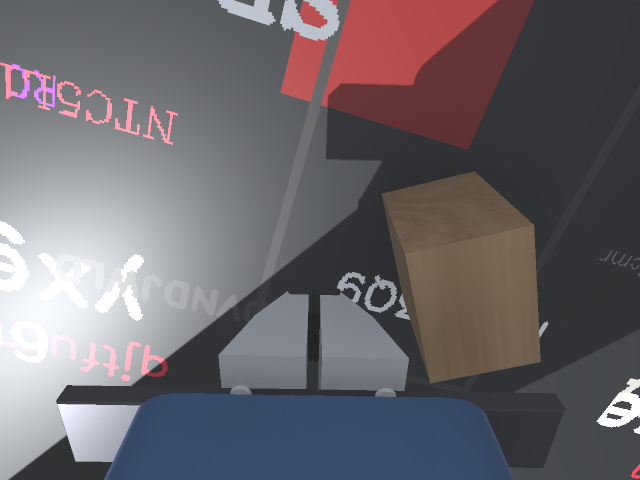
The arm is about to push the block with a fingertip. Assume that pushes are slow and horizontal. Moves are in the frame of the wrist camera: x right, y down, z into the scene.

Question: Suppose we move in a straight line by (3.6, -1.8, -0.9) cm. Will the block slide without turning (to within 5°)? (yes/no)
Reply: no

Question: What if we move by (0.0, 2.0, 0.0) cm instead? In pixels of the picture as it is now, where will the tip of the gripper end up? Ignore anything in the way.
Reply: (313, 368)

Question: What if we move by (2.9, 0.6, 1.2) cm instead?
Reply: (389, 322)

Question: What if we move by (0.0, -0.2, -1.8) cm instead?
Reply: (313, 314)

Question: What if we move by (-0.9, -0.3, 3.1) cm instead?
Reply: (293, 292)
